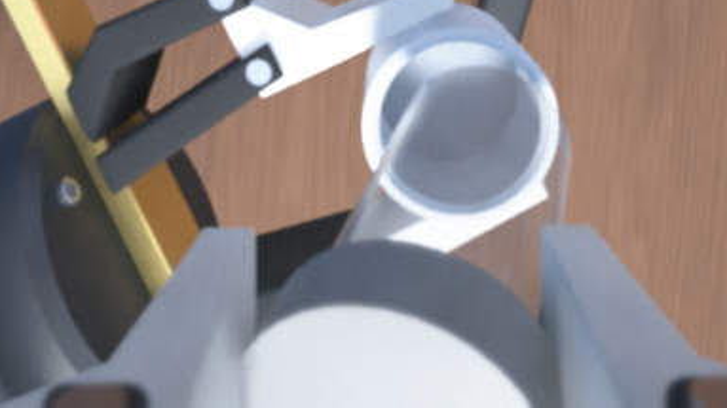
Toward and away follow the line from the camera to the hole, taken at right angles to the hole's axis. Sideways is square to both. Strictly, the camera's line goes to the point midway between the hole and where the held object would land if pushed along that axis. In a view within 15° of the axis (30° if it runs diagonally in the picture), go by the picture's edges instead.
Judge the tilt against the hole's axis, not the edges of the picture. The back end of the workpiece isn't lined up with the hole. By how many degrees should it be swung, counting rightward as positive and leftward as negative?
+20°
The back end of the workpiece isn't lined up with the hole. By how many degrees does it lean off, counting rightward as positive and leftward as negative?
-20°
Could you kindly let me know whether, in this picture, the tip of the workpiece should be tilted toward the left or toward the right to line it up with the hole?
The tip should be tilted toward the left.
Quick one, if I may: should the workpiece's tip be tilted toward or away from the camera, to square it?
Away
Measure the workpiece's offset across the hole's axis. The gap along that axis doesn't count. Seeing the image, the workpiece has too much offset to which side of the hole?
The right
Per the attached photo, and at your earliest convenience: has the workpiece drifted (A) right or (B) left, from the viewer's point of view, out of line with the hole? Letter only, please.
A
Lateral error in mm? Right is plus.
2.9 mm
